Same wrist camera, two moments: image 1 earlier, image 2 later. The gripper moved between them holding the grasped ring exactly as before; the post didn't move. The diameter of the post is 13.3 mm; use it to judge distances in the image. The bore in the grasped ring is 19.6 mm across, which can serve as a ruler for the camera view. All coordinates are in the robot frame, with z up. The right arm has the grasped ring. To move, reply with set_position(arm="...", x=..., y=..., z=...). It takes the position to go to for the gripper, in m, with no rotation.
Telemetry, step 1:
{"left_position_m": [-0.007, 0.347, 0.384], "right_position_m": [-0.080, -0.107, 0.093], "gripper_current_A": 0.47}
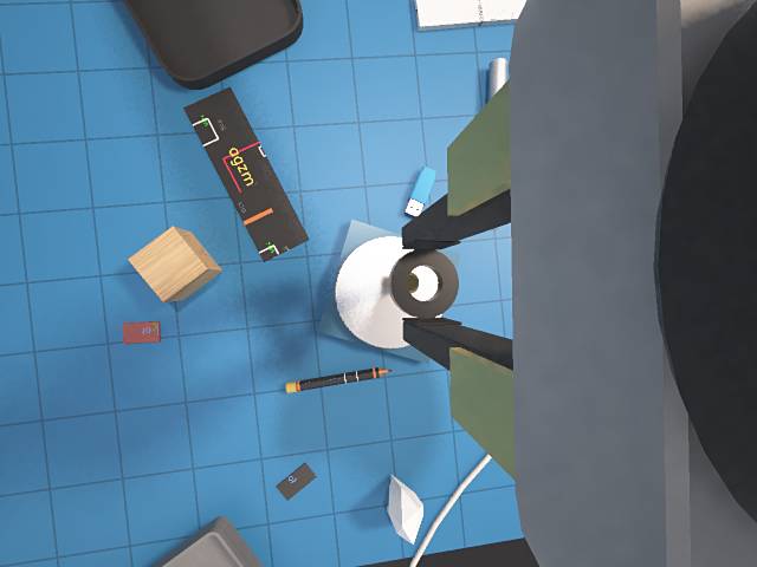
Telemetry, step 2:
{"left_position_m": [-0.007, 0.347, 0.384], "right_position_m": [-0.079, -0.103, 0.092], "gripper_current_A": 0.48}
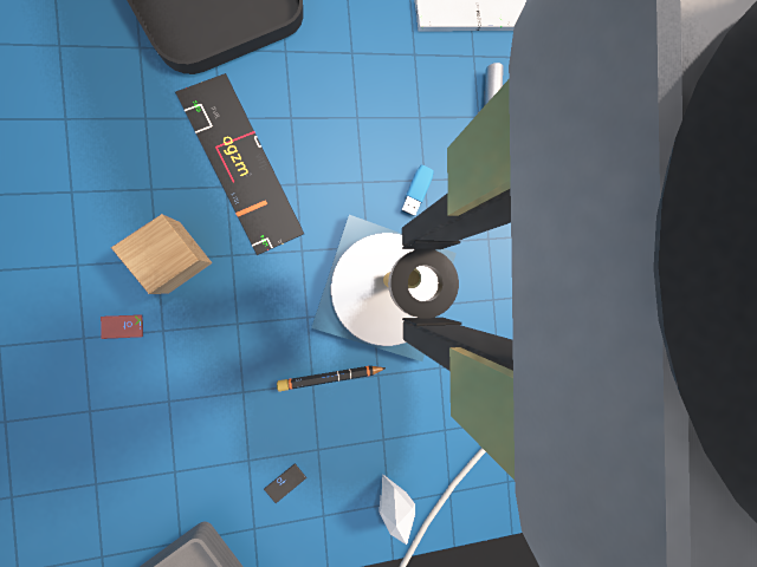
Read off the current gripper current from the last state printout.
0.48 A
